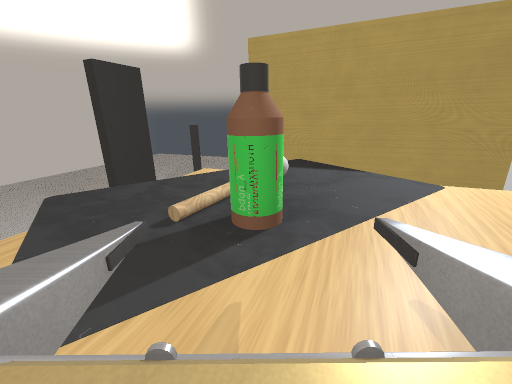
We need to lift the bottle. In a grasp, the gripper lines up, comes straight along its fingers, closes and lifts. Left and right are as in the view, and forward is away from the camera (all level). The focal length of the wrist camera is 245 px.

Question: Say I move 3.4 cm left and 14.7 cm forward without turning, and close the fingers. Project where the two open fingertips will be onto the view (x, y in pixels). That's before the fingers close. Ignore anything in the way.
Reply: [174, 164] and [275, 162]

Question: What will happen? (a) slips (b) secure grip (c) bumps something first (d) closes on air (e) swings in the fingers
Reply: c

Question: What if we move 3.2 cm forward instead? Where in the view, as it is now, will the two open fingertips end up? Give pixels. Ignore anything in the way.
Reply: [170, 202] and [348, 199]

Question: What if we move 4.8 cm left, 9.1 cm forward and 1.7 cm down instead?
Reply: [139, 198] and [263, 196]

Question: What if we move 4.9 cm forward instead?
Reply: [179, 193] and [339, 190]

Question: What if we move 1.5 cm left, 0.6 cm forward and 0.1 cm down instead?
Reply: [123, 222] and [337, 218]
